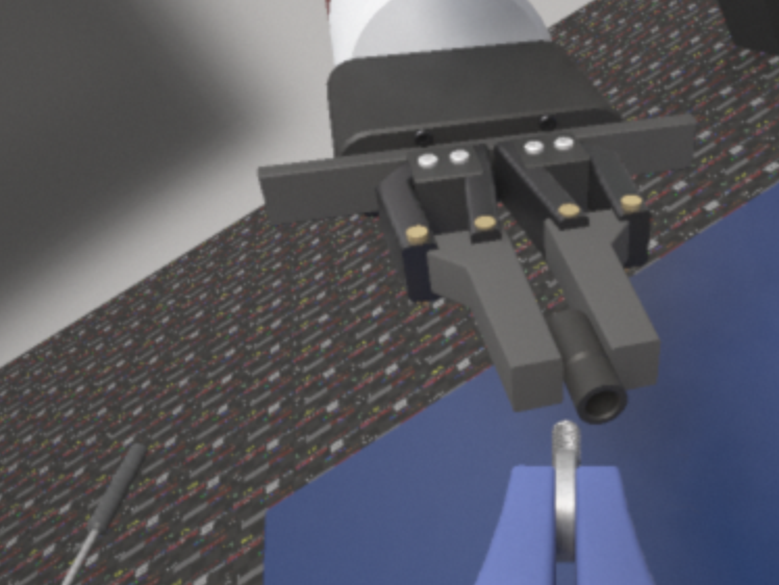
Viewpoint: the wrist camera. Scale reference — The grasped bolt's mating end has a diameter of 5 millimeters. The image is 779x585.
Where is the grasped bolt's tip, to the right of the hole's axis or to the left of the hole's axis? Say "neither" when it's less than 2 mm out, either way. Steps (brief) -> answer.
Tip at (566, 430), hole at (602, 405)
Gap along the axis ≈ 1.1 mm
Pushed straight in, it lands at (564, 425)
Its miss has a component of 43.3 px to the left
Scale that way ≈ 5.67 px/mm
Offset = 43.3 / 5.67 = 7.6 mm
Answer: left
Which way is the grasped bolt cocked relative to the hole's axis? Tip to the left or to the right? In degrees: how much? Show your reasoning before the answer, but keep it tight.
Tip at (566, 430)
20 mm back along its center line: (565, 526)
If it were straight, that would be at (602, 520)
The difference has a component of 35.9 px to the left
At about 6.44 px/mm, that's 35.9 / 6.44 = 5.6 mm
Its back end leans asin(5.6 / 20) = 16° that way, so its tip points to the right
Answer: 16° right
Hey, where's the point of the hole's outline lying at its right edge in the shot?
(618, 398)
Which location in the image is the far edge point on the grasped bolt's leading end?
(570, 439)
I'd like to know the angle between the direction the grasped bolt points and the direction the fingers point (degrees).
0
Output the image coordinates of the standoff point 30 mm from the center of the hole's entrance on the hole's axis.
(667, 543)
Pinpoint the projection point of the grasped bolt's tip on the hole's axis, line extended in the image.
(604, 409)
